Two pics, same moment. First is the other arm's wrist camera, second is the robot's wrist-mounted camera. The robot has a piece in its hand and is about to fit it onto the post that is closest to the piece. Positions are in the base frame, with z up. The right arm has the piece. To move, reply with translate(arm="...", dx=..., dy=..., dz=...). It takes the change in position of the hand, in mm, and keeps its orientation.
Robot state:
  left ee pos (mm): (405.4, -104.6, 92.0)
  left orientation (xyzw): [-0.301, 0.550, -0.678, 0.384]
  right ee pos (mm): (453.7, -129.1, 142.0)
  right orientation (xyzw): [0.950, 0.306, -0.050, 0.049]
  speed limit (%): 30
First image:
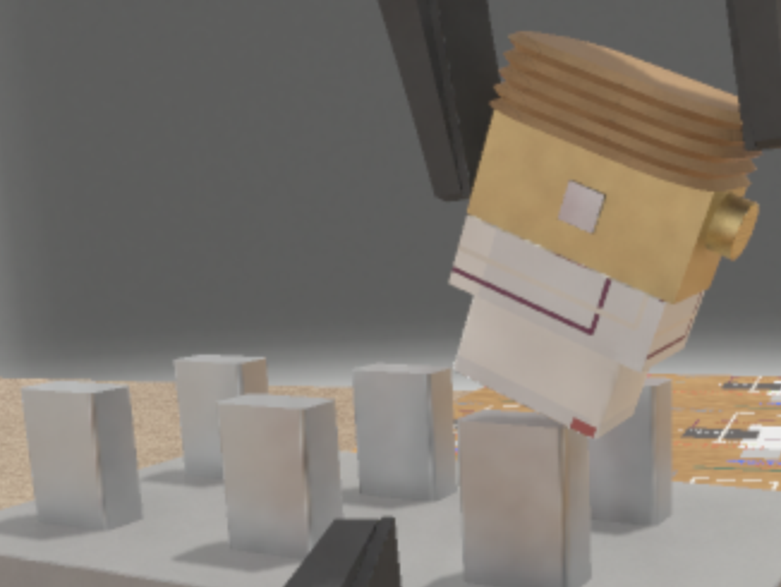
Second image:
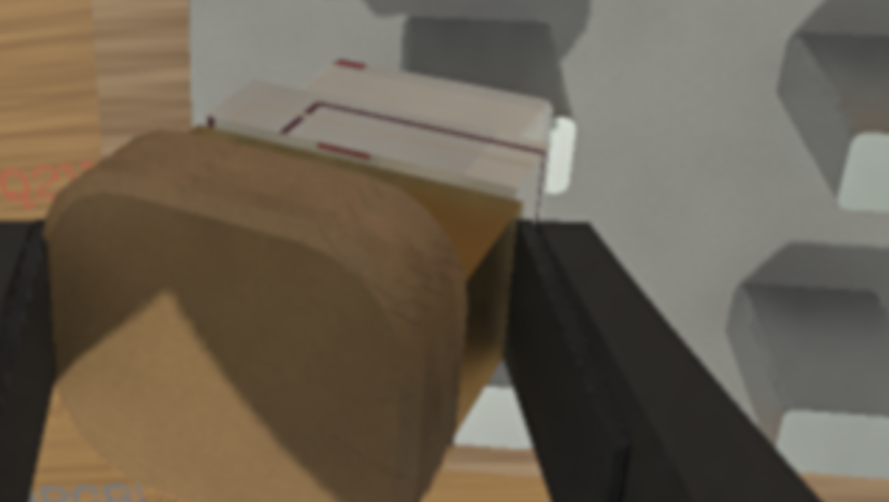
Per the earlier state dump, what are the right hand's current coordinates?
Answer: (453.7, -129.1, 142.0)
